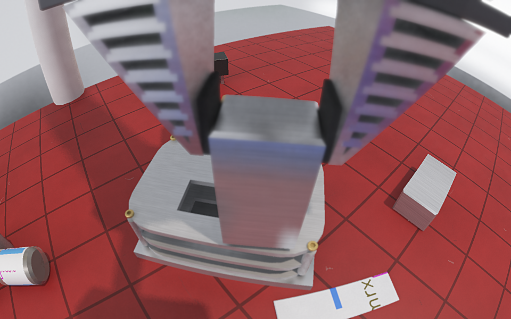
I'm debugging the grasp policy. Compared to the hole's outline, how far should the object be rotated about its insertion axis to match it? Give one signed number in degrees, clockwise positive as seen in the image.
5°
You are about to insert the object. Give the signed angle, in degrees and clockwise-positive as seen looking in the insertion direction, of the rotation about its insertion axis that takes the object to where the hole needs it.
+5°
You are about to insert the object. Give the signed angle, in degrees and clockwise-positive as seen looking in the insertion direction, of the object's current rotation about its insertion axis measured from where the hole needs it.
-5°
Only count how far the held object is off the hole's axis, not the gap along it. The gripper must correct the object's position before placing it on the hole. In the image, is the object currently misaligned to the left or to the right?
To the right
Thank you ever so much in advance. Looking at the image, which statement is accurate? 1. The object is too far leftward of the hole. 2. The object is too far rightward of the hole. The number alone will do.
2
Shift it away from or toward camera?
Away
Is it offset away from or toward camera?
Toward
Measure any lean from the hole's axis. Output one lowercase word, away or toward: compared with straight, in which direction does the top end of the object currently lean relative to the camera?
toward
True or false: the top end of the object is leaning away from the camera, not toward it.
False
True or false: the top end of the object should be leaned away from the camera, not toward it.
True
